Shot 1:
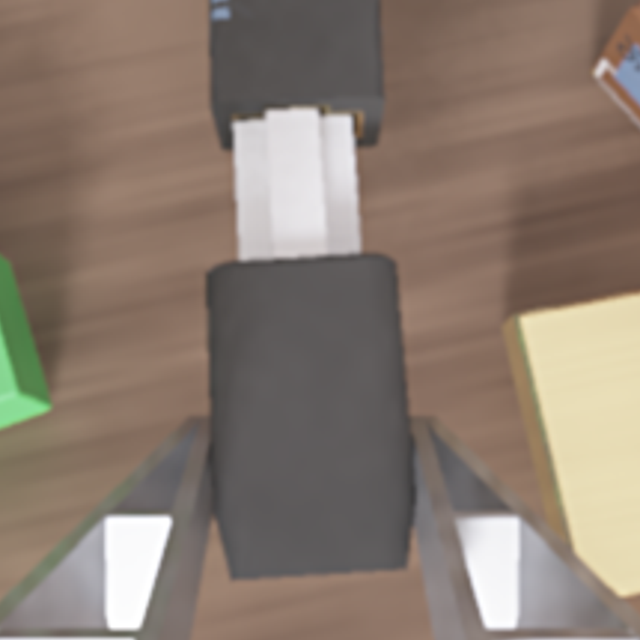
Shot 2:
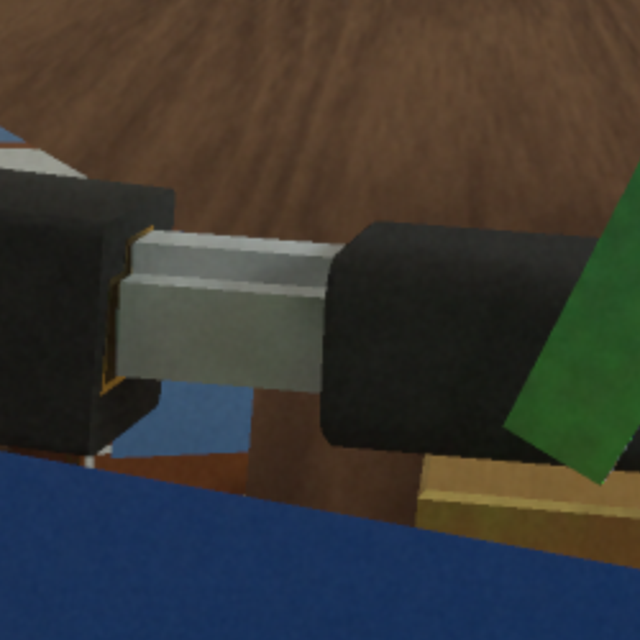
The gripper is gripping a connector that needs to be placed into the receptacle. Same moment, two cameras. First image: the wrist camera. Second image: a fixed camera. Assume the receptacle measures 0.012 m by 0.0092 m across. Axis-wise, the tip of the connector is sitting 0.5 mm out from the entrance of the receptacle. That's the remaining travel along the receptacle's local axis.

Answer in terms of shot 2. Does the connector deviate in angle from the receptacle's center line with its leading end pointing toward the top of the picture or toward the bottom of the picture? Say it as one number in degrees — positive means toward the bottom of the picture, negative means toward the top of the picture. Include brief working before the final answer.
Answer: Leading end at (137, 312)
20 mm back along its center line: (417, 335)
If it were straight, that would be at (414, 347)
The difference has a component of 12.7 px toward the top of the picture
At about 14.43 px/mm, that's 12.7 / 14.43 = 0.9 mm
Its back end leans asin(0.9 / 20) = 3° that way, so its leading end points toward the bottom of the picture
Final answer: 3
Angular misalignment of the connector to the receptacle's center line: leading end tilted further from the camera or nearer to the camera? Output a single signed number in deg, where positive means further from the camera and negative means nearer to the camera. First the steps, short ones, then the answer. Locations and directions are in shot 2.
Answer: If it were straight, the connector would be seen about 74° from end-on
It's seen about 76° from end-on
Its back end leans 76 - 74 = 2° further from the camera, so its leading end points nearer to the camera
Final answer: -2
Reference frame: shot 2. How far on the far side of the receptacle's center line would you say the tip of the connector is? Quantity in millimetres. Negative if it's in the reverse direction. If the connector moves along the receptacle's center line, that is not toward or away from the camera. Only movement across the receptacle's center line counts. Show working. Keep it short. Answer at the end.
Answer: Shot 2: leading end at (137, 312), receptacle at (133, 318)
Shot 1: leading end at (292, 128), receptacle at (298, 126)
Let g be the gap along the axis, d the offset away from shot 2's camera, and s the offset downward in shot 2
s ≈ -0.5 mm
In shot 2 it looks 0.2 mm out along the axis: 0.96 g + 0.28 d = 0.2
In shot 1 it looks -0.6 mm across the axis (right is positive): 0.98 d - 0.22 s = -0.6
Solving: g = 0.4 mm, d = -0.7 mm
Final answer: -0.7
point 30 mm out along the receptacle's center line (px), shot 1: (305, 424)
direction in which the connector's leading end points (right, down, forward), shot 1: [-0.06, -0.95, 0.31]
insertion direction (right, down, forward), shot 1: [-0.03, -0.96, 0.28]
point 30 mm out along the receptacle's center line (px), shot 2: (550, 371)
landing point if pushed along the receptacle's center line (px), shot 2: (131, 311)
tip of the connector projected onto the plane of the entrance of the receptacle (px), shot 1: (292, 124)
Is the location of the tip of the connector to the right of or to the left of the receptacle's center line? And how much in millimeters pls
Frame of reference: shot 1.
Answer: 0.6 mm left
